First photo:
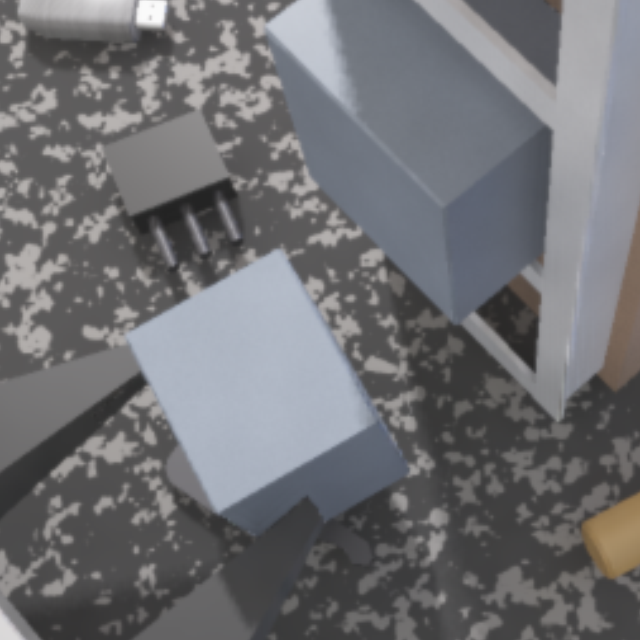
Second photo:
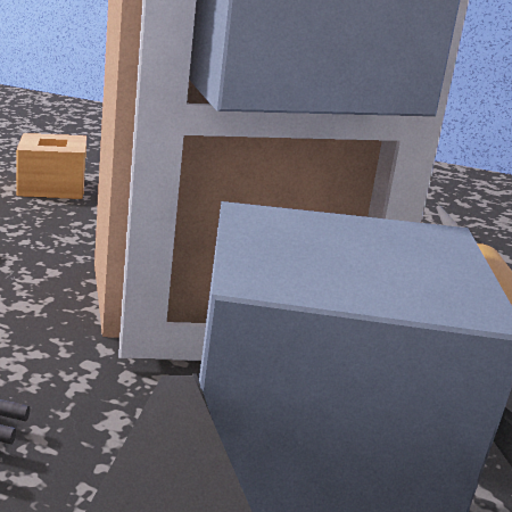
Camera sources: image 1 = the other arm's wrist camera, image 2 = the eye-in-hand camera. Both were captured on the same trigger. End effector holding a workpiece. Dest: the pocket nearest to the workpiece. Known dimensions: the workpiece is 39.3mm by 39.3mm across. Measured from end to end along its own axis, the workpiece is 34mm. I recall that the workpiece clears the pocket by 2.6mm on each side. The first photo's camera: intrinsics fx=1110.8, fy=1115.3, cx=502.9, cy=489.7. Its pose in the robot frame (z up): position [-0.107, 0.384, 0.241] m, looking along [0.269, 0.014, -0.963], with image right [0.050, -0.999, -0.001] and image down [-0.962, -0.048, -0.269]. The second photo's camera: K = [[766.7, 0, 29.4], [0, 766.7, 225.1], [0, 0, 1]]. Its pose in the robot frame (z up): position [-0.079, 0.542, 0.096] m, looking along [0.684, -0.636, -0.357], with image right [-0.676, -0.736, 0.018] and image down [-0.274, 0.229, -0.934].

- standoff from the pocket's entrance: 30.6 mm
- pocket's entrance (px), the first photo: (463, 268)
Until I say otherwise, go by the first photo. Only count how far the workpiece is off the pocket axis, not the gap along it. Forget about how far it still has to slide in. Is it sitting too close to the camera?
No
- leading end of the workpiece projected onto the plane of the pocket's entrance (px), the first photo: (463, 273)
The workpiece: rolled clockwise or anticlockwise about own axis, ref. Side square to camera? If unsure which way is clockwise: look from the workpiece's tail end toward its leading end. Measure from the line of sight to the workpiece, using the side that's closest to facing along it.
anticlockwise
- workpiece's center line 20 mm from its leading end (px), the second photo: (329, 376)
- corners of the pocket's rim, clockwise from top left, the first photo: (380, 135), (541, 294), (534, 383), (401, 248)
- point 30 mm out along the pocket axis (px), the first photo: (351, 361)
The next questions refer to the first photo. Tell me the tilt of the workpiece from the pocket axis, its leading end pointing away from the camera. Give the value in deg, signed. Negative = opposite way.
-9.6
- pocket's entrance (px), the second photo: (277, 237)
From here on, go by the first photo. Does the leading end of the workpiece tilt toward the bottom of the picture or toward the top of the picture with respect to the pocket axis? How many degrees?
10.0° down
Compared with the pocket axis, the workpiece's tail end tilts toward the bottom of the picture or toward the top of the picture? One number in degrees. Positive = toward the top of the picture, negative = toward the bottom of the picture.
10.0
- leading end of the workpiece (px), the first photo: (350, 367)
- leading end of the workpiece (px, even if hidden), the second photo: (320, 311)
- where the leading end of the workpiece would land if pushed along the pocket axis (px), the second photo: (275, 246)
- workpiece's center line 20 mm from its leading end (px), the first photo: (263, 416)
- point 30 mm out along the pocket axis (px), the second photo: (321, 299)
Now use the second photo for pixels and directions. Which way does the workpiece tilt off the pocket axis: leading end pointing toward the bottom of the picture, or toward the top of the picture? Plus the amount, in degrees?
4.8° up
